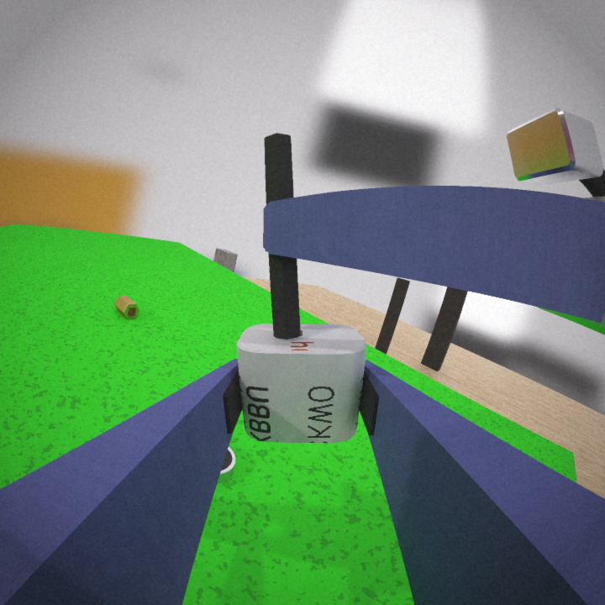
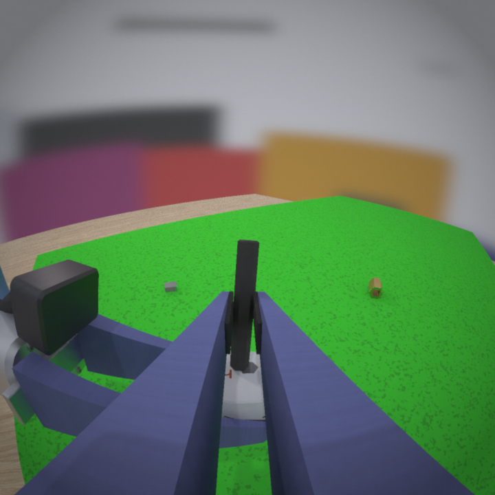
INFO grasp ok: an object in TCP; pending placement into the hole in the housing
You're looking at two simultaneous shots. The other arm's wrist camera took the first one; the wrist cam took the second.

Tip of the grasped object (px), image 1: (287,335)
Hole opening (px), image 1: (287,333)
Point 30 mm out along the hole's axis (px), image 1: (288,233)
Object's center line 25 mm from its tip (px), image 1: (282,249)
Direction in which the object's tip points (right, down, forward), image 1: [0.05, 0.99, 0.15]
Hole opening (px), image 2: (247,367)
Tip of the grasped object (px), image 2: (239,367)
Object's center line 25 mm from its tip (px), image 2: (242,320)
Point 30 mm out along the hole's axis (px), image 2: (248,311)
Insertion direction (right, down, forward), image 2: [-0.01, 0.99, 0.15]
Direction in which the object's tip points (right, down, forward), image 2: [-0.07, 0.99, 0.08]
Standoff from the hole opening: 0.05 cm
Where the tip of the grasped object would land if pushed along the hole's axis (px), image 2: (239,367)
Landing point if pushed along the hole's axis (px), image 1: (287,337)
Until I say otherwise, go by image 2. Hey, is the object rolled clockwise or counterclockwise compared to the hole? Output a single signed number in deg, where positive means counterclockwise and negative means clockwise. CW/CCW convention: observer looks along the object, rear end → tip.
0
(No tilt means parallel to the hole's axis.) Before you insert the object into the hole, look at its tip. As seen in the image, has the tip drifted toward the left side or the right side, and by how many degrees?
The left side, 4 degrees
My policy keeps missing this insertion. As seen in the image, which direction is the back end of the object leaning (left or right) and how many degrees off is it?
Right, 4 degrees
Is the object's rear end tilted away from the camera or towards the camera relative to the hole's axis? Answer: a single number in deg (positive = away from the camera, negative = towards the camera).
+4
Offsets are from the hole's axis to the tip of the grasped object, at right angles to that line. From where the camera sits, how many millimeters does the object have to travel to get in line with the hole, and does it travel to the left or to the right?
4.0 mm, to the right
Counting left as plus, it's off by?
4.0 mm
